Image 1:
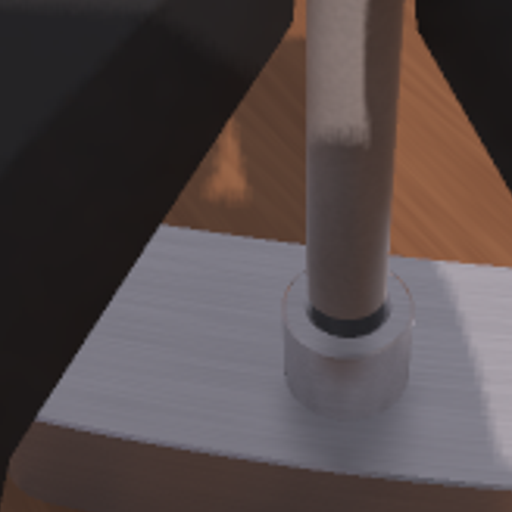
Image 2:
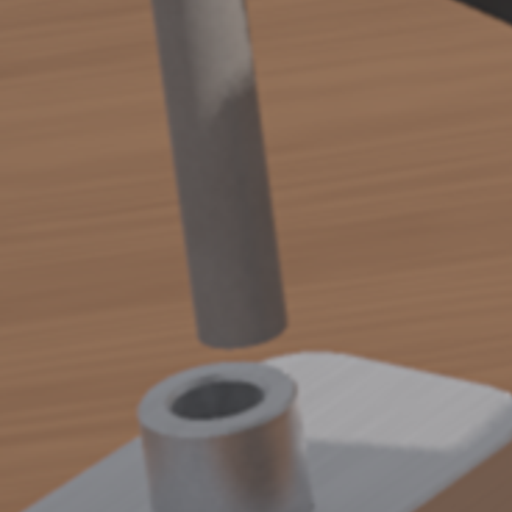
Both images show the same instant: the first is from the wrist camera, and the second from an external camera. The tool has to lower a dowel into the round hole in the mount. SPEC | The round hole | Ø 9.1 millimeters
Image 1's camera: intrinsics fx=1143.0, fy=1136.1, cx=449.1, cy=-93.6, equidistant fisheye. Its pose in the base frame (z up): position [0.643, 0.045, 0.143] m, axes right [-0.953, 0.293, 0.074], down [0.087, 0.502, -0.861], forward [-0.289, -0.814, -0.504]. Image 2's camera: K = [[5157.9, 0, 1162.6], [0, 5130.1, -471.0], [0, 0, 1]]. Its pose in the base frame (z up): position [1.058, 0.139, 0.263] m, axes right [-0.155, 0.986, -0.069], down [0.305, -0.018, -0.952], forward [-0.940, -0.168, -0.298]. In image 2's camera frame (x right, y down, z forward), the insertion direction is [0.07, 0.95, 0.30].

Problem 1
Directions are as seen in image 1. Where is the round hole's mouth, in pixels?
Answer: (348, 305)
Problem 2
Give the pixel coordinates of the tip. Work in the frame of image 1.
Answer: (347, 289)
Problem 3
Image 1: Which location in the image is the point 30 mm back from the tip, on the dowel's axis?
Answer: (352, 85)
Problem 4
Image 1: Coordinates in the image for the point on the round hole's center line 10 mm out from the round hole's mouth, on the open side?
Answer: (349, 250)
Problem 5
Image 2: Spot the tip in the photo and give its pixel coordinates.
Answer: (242, 328)
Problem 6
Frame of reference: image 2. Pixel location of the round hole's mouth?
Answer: (217, 396)
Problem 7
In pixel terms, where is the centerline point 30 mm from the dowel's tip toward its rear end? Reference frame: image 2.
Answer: (204, 47)
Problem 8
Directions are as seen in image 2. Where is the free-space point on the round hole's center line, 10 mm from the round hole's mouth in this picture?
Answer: (204, 304)
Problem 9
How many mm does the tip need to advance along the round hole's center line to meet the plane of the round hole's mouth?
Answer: 8 mm
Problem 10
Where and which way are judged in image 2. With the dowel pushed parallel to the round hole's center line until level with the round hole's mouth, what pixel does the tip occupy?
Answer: (252, 402)
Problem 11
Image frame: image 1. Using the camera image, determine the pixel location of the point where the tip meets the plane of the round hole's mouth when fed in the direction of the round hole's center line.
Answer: (346, 332)
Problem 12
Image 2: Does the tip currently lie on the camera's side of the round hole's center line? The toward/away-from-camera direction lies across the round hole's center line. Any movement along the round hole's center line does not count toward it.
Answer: yes
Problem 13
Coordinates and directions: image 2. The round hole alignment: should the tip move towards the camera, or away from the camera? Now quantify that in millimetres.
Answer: away, 3 mm
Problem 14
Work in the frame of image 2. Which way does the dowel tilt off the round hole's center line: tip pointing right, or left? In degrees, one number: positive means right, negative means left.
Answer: 0.0
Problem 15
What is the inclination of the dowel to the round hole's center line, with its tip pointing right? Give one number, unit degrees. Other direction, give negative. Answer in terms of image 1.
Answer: 0.0
